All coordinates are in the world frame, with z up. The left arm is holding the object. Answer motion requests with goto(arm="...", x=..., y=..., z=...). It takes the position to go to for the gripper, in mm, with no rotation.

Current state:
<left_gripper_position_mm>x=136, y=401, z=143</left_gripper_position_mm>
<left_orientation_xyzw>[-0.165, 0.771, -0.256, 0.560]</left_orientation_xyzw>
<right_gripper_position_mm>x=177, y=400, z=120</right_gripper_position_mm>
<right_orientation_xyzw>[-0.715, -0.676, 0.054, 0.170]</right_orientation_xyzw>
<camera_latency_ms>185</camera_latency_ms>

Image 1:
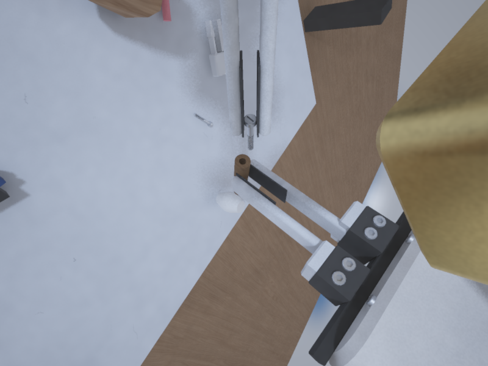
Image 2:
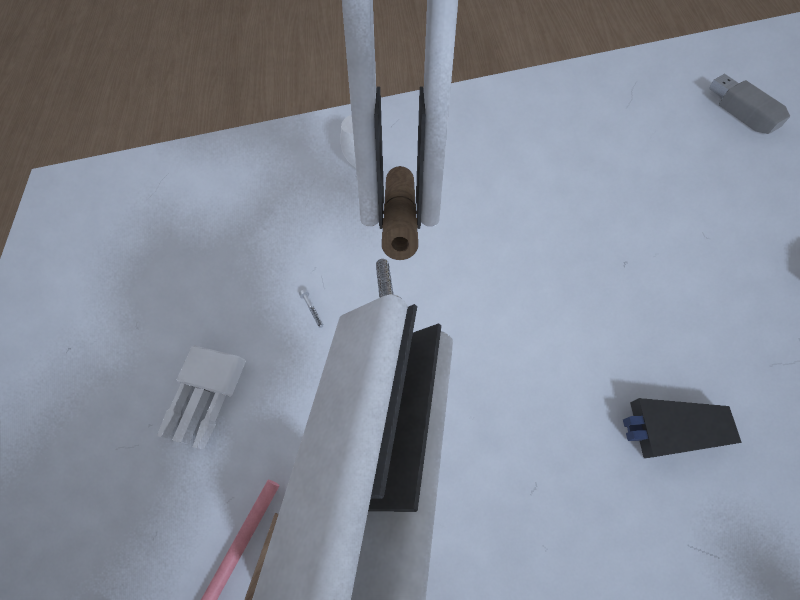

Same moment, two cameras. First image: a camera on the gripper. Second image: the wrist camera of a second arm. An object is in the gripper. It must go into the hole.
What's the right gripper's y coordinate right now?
400
